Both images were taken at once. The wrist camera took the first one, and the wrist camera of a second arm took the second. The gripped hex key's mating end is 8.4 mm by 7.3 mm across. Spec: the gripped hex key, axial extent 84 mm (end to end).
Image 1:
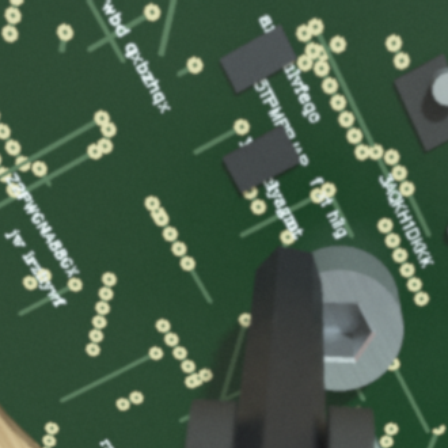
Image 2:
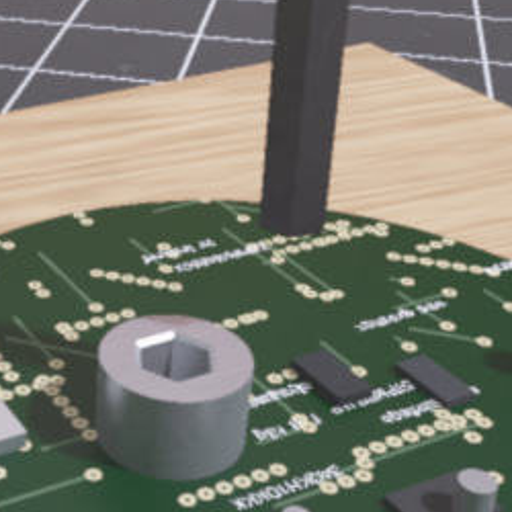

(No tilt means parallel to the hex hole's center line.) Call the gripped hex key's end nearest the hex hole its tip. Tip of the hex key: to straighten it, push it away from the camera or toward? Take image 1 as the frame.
Away

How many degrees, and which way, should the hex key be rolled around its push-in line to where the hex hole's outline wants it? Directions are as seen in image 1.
11° counterclockwise.

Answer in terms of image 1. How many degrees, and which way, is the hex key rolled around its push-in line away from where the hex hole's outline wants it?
11° clockwise.

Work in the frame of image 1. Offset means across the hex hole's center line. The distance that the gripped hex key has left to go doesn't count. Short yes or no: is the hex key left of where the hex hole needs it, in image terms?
Yes

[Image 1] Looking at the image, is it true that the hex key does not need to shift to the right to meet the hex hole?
No

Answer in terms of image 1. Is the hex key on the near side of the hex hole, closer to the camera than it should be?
Yes

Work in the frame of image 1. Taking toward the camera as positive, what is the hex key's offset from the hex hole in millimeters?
13 mm

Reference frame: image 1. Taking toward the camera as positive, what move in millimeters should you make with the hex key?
-13 mm
